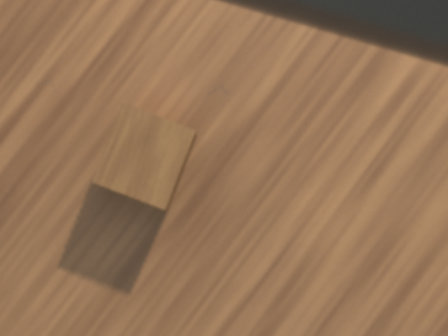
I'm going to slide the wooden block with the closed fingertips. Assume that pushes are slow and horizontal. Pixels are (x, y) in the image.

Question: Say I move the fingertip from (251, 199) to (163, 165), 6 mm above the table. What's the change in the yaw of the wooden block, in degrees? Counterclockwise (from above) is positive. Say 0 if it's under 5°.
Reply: 0
